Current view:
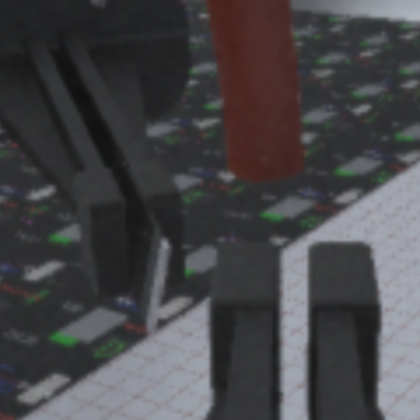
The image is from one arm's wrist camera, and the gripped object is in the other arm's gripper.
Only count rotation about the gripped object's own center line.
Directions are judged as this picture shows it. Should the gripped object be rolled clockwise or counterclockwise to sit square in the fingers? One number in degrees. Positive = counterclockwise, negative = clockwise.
12
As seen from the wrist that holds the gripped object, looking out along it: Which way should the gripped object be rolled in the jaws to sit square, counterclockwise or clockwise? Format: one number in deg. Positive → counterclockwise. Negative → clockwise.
-12
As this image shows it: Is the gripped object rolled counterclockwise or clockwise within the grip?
Clockwise
